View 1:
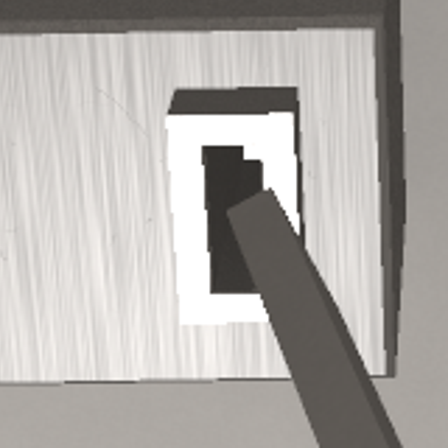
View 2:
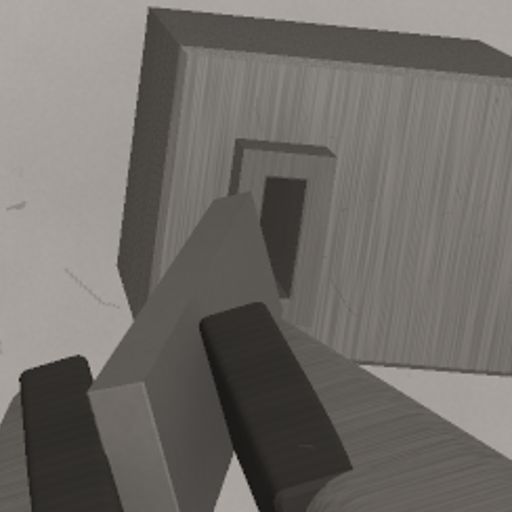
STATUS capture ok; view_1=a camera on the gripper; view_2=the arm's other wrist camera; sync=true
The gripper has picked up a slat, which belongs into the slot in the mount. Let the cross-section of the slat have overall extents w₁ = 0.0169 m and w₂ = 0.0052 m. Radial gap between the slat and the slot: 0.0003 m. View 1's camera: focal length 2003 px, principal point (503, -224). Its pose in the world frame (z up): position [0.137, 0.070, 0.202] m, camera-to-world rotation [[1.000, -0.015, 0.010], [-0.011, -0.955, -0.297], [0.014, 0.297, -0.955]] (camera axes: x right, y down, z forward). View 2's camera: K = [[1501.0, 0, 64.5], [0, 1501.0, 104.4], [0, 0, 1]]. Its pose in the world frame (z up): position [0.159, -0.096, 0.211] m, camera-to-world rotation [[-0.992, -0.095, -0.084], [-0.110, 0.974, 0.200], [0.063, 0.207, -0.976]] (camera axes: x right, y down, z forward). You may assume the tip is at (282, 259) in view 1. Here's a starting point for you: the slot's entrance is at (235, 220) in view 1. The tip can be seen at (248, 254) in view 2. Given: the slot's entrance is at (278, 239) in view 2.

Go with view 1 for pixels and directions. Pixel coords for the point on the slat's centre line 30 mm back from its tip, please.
(355, 428)

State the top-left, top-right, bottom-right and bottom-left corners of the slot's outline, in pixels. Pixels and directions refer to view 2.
(266, 177), (307, 181), (289, 300), (249, 296)

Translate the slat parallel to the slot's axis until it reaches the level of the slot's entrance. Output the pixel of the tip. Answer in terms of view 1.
(289, 218)

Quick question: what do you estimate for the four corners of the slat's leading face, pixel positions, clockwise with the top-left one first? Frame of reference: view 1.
(225, 210), (270, 184), (338, 306), (294, 331)

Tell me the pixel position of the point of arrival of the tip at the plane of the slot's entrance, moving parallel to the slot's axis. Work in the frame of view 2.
(237, 236)

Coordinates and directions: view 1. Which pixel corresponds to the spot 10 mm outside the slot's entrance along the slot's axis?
(224, 270)

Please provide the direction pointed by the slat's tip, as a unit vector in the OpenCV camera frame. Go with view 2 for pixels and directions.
[0.24, -0.16, 0.96]

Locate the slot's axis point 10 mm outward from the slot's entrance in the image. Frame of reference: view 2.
(293, 261)

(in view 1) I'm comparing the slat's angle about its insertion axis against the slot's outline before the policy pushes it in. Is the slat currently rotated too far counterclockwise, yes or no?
Yes.

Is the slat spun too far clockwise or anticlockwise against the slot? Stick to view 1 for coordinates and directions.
anticlockwise

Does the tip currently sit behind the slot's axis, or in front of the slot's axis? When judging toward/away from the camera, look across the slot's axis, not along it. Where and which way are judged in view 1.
In front

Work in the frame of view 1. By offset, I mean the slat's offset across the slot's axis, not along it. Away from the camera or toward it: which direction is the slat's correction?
Away from the camera.

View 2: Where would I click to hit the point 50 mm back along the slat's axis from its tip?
(189, 378)

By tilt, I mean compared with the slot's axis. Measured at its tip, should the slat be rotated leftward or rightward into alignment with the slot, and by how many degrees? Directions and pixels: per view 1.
Rightward, 17°

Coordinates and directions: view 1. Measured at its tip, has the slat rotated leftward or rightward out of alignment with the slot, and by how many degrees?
Leftward, 17°
